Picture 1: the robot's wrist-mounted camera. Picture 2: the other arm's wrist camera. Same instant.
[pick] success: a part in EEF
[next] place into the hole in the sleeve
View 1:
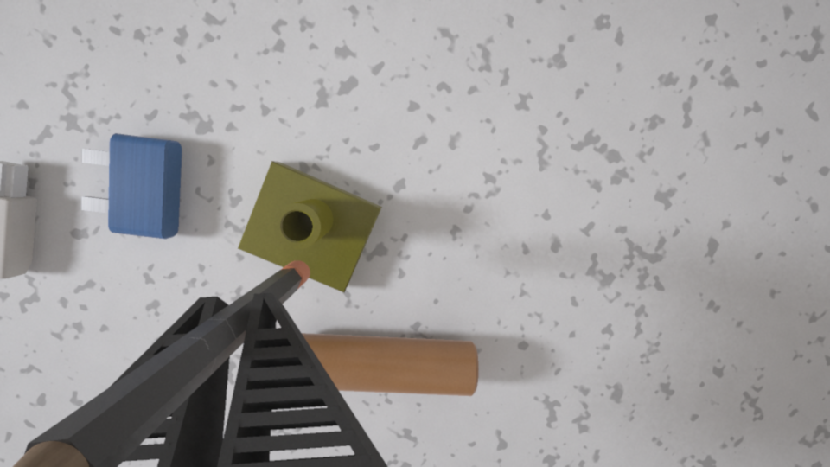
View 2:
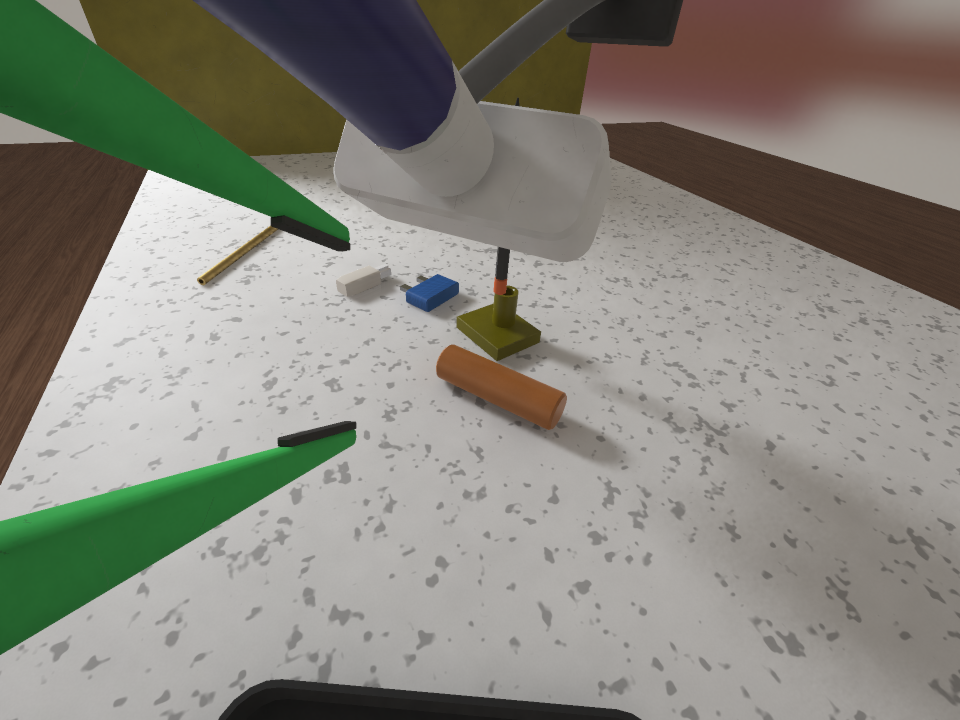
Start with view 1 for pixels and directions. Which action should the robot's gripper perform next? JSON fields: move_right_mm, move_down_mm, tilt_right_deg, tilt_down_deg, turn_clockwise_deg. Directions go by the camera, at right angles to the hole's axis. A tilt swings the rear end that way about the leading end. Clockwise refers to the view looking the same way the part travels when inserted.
{"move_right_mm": -1.7, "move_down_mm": -16.7, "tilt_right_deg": 0, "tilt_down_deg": 1, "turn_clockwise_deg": 0}
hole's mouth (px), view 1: (297, 226)
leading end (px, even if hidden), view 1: (298, 271)
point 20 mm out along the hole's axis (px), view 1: (281, 233)
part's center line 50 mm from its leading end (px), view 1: (246, 314)
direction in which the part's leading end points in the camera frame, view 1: [-0.02, -0.13, 0.99]
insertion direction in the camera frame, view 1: [-0.03, -0.14, 0.99]
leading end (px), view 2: (499, 292)
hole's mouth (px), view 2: (506, 291)
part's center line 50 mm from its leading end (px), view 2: (505, 226)
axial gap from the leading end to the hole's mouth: 7.2 mm
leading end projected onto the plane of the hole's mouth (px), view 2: (498, 301)
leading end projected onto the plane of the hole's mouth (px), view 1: (303, 267)
